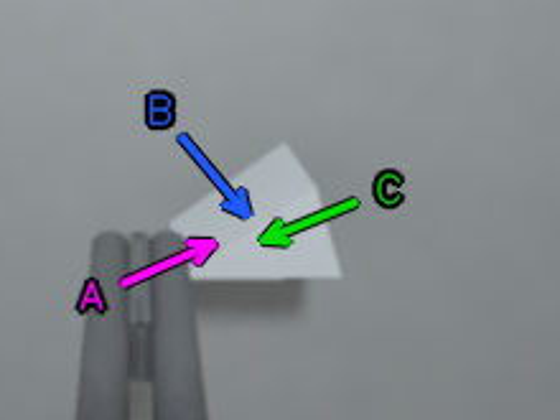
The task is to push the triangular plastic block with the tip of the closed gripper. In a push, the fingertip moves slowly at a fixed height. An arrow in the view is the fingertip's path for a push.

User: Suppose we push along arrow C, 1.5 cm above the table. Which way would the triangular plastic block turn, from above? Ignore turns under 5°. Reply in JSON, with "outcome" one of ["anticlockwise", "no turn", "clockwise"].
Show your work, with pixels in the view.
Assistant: The push goes from [354, 202] to [264, 240].
In the view, it goes mostly left.
The center of mass is at [264, 220]. Projected to the push's height, it's at [261, 213].
The push's line passes below the center of mass.
Pushing left, below the center of mass, turns it clockwise.
Answer: {"outcome": "clockwise"}
